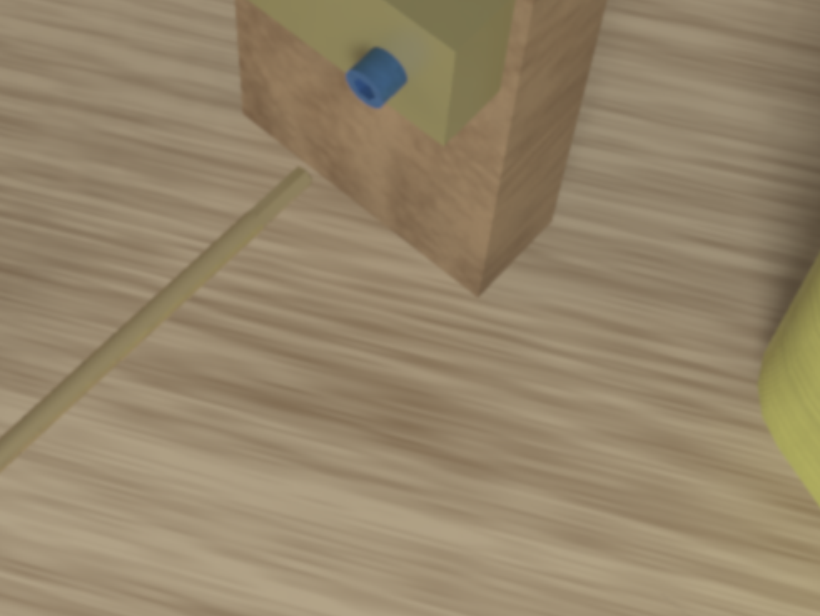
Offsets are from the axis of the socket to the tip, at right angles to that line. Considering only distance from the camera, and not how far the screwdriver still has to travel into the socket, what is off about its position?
It is too far from the camera
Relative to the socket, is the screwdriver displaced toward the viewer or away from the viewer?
Away from the viewer
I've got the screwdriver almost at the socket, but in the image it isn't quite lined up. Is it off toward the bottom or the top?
bottom
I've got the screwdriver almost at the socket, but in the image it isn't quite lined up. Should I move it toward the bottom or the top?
top
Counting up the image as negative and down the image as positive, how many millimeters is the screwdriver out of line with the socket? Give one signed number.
+3 mm
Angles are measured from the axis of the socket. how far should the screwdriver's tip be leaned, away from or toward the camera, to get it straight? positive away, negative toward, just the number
-2°
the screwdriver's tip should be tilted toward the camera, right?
yes
